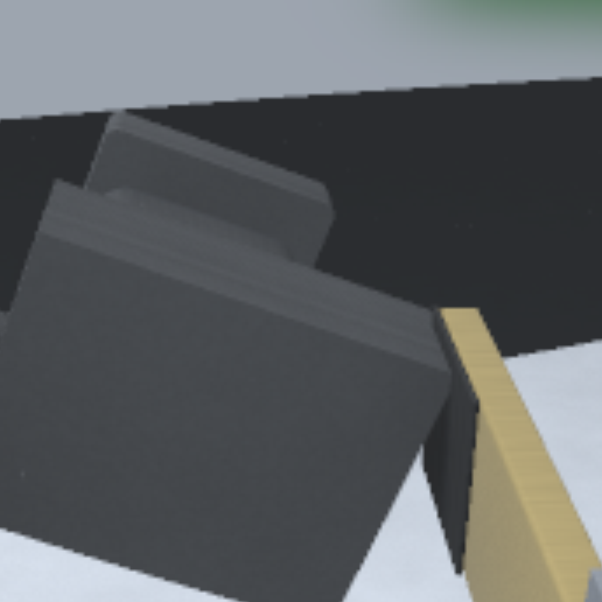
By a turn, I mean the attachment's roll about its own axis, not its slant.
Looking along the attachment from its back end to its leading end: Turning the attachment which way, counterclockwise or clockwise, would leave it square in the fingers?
Counterclockwise

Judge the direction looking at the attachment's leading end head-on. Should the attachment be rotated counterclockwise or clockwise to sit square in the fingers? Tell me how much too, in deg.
Clockwise, 21°

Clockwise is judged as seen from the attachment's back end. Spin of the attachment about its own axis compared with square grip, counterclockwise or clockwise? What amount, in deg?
Clockwise, 21°
